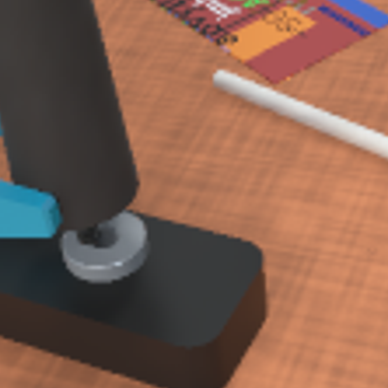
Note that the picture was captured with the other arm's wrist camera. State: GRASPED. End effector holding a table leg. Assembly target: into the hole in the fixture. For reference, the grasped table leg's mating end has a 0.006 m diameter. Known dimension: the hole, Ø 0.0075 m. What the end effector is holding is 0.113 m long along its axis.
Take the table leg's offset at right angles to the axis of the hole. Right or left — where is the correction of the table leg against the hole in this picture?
Right
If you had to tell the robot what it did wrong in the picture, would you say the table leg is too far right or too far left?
I'd say it's too far left.
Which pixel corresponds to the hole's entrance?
(103, 237)
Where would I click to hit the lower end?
(89, 238)
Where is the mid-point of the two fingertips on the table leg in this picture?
(86, 166)
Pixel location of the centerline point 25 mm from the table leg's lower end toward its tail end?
(70, 160)
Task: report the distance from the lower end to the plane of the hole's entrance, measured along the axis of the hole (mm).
2.4
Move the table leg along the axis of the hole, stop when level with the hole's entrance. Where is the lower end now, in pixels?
(90, 245)
